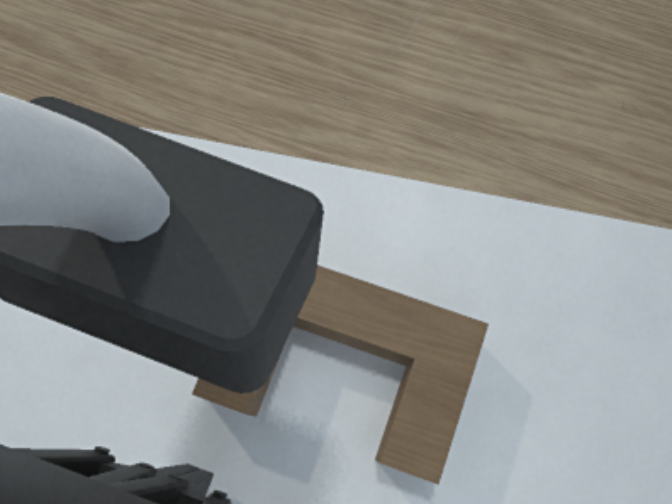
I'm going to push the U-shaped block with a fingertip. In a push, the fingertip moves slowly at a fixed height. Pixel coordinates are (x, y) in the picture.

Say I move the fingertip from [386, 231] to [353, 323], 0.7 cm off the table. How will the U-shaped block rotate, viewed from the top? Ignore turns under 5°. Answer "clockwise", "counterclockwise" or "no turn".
no turn
